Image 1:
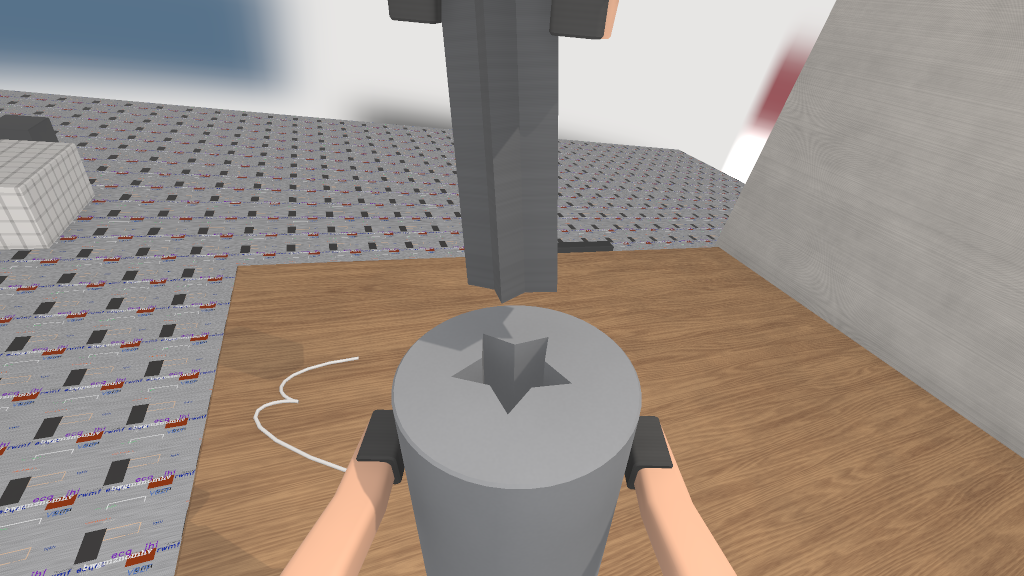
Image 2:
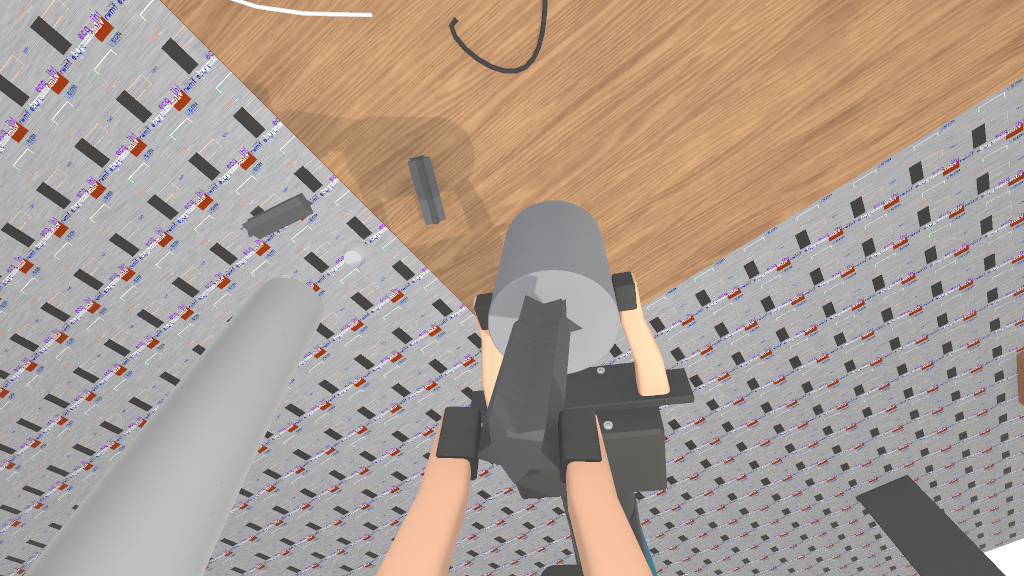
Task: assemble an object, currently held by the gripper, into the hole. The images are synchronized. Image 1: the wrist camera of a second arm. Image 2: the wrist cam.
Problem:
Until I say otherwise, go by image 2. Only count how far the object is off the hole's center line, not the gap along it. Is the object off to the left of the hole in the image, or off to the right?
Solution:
It's off to the left.

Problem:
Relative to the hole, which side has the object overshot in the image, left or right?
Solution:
Left

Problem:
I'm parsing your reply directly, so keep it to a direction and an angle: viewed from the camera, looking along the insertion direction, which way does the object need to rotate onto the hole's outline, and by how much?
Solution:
counterclockwise 11°

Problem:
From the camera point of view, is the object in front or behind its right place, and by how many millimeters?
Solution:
In front, 14.6 mm

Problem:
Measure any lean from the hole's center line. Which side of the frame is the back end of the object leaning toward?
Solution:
Left

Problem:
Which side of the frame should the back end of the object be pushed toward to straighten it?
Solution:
Right

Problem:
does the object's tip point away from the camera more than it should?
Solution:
yes

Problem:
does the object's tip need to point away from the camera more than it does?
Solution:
no

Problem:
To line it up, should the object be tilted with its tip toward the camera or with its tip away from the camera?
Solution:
Tilt it 6° with its tip toward the camera.
